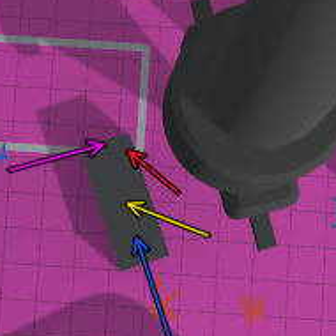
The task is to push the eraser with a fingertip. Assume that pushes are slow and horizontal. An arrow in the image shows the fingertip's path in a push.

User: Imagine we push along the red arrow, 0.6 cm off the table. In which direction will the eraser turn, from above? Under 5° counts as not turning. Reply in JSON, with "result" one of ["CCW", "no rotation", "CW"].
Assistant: {"result": "CCW"}
